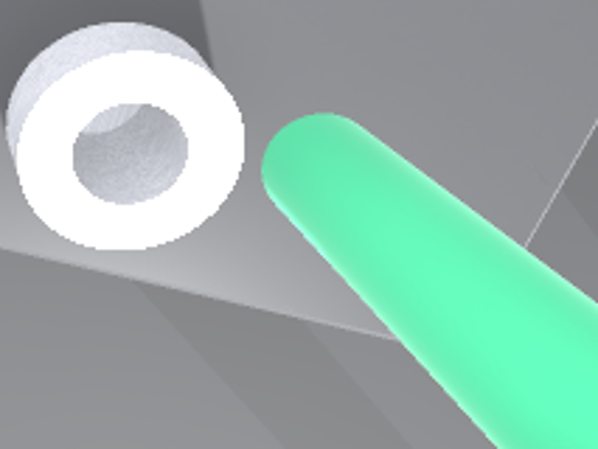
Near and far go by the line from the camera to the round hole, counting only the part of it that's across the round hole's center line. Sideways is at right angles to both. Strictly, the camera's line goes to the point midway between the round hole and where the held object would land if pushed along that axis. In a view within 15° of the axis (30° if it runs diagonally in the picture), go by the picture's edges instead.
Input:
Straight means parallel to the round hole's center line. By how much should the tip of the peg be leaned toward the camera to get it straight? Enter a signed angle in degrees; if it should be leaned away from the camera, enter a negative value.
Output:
8°
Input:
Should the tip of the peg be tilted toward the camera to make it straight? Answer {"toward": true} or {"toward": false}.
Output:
{"toward": true}
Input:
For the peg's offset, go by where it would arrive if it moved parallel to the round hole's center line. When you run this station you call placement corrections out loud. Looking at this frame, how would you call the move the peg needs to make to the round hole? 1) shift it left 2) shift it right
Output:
1
